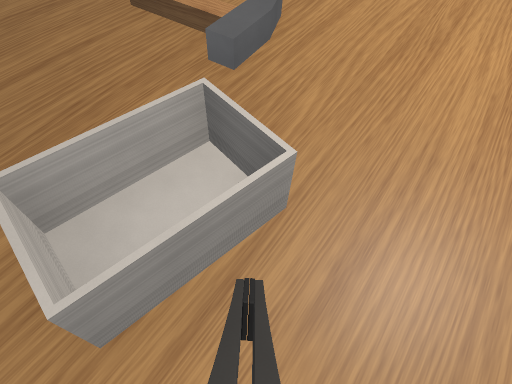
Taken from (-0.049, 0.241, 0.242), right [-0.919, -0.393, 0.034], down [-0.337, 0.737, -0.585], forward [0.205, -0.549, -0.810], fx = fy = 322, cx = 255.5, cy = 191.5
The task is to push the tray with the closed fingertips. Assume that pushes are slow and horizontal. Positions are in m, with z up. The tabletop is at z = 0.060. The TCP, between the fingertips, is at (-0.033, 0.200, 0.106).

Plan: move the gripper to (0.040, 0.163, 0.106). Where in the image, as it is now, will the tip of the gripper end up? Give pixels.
(151, 176)

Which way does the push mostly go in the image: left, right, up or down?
up

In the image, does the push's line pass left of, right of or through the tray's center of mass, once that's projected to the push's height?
Through it

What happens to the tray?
It slides along with almost no turn.
